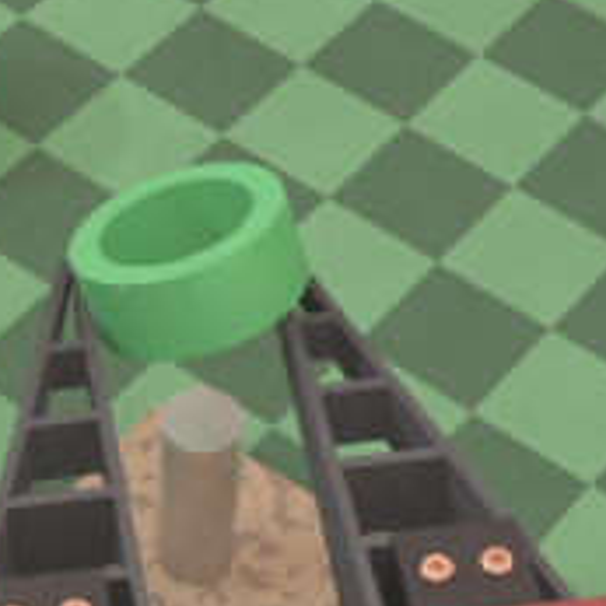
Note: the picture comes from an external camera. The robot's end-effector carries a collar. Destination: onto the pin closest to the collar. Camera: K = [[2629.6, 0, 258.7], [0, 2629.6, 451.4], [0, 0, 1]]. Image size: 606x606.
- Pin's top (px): (202, 419)
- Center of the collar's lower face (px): (203, 300)
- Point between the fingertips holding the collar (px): (171, 257)
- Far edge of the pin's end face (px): (204, 387)
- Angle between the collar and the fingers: 105 deg
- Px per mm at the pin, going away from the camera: 5.0
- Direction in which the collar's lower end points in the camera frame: [0.28, 0.80, 0.53]
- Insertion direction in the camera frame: [-0.05, 0.61, 0.79]
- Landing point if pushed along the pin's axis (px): (198, 391)
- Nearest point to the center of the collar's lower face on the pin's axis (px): (207, 328)
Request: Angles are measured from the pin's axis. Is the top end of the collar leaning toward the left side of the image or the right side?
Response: Left side
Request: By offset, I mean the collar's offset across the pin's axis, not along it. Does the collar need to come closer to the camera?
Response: Yes.
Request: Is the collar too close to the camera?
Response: No.
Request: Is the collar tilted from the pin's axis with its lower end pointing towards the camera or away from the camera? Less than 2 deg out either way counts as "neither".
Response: Towards
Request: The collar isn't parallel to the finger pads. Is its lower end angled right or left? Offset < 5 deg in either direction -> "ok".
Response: Right
